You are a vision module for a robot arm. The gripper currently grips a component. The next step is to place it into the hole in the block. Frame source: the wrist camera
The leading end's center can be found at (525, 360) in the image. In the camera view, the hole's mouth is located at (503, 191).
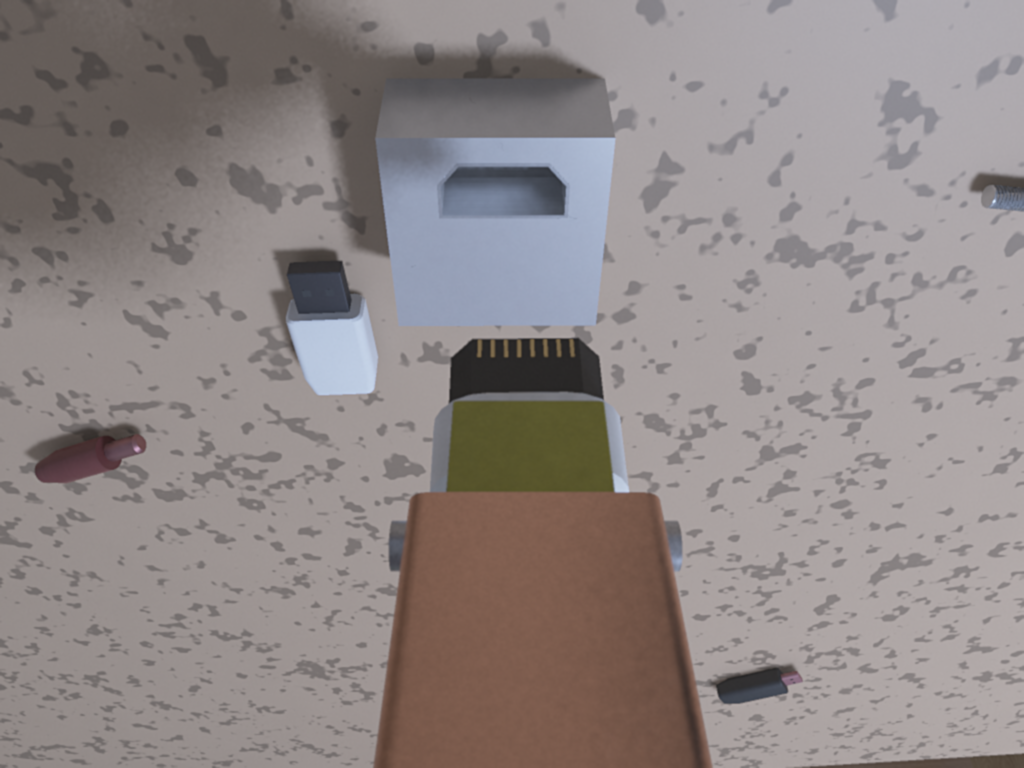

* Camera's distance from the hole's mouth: 16.1 cm
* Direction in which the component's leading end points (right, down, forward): [-0.01, -0.76, 0.65]
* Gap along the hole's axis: 41.6 mm
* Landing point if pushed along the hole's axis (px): (520, 200)
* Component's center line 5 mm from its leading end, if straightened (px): (525, 384)
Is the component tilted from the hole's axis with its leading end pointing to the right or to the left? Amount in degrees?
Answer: Left, 0.1°
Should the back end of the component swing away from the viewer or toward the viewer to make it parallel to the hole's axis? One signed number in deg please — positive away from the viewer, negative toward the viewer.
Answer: -2.1
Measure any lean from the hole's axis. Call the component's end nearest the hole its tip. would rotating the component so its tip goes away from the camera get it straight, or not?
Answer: yes
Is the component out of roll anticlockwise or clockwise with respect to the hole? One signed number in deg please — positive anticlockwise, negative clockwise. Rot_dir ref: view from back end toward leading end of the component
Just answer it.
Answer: 0.3
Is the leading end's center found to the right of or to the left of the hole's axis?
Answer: Right
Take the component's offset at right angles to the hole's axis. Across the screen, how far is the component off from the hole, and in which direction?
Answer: 3.0 mm to the right
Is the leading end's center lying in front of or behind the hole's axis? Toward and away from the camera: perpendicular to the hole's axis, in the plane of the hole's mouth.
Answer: Behind
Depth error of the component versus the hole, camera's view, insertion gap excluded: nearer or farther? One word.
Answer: farther
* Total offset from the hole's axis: 3.6 mm
